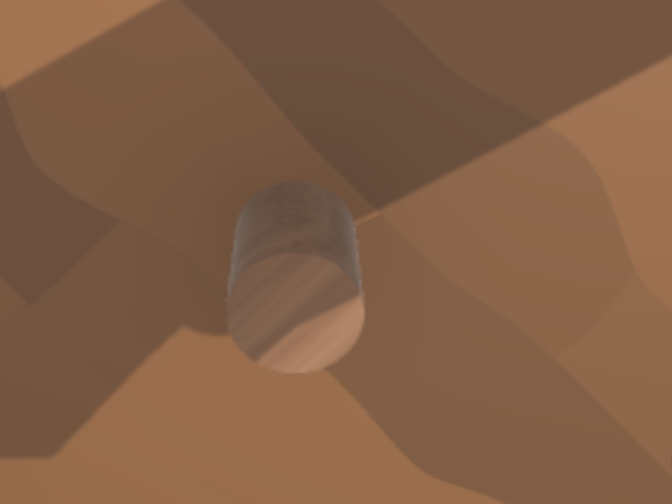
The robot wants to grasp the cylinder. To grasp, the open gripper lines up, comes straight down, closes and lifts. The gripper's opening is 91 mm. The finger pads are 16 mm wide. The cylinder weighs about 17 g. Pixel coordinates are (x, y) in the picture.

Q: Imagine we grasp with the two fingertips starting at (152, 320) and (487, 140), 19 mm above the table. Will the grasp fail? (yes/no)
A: no
